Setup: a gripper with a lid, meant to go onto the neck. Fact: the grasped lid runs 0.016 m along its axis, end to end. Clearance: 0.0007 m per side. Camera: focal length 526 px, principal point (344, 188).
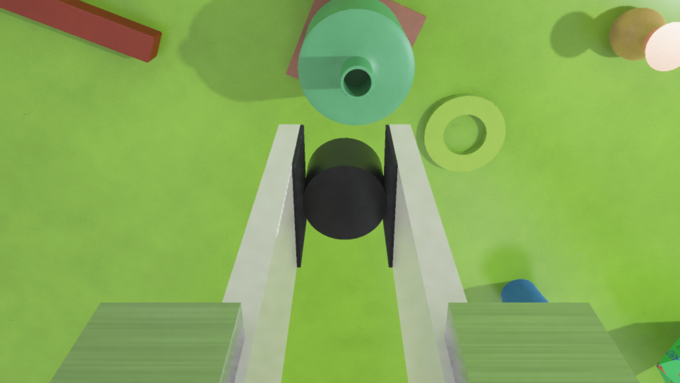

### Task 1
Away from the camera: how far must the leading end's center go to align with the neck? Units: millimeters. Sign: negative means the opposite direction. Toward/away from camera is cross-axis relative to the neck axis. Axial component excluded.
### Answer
0.8
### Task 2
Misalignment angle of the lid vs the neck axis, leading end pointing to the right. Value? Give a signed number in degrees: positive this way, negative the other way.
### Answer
0
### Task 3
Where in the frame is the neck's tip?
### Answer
(357, 83)
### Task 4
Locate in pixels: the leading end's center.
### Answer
(344, 172)
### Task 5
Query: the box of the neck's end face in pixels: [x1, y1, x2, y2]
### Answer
[340, 65, 374, 99]
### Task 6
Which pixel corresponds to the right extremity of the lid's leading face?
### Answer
(382, 170)
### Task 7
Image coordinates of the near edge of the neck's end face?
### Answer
(356, 65)
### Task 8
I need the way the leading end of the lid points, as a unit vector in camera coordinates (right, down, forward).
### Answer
[0.00, -0.46, 0.89]
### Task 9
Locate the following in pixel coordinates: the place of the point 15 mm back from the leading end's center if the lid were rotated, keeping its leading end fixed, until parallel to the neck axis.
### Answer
(344, 202)
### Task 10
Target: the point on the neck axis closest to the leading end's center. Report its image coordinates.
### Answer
(364, 174)
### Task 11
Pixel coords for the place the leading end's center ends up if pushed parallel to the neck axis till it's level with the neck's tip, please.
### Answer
(344, 81)
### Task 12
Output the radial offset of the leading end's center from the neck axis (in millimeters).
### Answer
4.8 mm
